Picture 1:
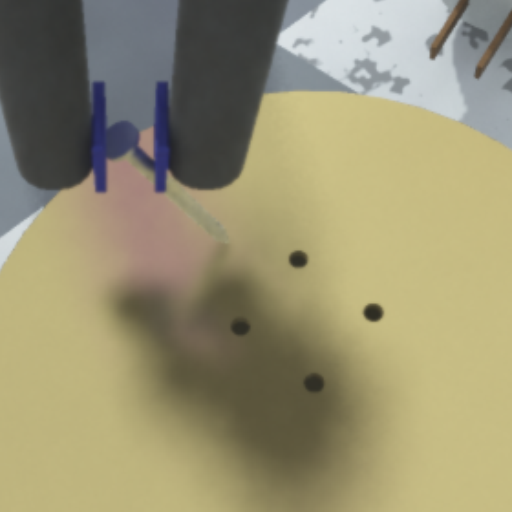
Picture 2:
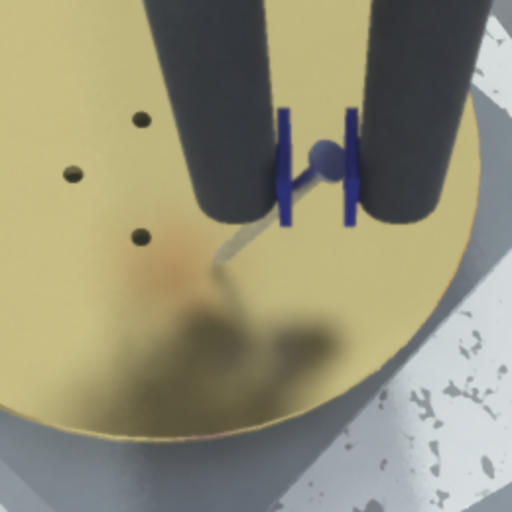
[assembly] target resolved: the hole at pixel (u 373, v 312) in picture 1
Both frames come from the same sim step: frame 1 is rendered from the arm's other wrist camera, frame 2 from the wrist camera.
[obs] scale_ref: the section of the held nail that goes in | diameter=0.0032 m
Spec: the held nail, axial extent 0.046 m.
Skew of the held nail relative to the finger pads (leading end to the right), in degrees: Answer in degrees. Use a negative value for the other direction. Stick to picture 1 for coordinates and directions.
+30
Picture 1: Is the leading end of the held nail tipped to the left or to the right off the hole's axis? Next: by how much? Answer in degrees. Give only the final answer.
20° right
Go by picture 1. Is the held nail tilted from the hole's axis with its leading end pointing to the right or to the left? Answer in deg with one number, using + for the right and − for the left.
+20
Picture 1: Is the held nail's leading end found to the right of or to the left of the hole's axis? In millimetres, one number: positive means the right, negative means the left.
-30.2
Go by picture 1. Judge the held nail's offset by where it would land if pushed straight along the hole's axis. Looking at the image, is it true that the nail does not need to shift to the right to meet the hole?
No
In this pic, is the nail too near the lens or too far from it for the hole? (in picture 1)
Too far
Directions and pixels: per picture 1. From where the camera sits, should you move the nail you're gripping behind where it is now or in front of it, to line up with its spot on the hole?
In front
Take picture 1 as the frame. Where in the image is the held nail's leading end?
[228, 242]
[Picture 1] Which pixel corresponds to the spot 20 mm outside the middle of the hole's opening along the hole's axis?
[385, 275]
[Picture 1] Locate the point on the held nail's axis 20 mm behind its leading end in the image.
[187, 203]
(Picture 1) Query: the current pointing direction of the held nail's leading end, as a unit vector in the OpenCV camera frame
[0.50, 0.28, 0.82]
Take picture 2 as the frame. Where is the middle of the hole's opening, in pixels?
[73, 174]
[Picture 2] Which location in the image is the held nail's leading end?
[212, 264]
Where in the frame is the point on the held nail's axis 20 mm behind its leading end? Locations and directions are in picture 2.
[256, 225]
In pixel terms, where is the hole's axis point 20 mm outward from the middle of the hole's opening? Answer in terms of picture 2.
[63, 117]
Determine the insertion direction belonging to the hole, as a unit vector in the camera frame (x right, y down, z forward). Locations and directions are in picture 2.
[-0.17, 0.29, 0.94]
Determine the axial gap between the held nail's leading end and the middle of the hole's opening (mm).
0.2
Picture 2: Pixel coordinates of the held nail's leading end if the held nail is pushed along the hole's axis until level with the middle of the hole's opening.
[212, 264]
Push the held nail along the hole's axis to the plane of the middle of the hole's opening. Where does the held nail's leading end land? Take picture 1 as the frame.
[228, 242]
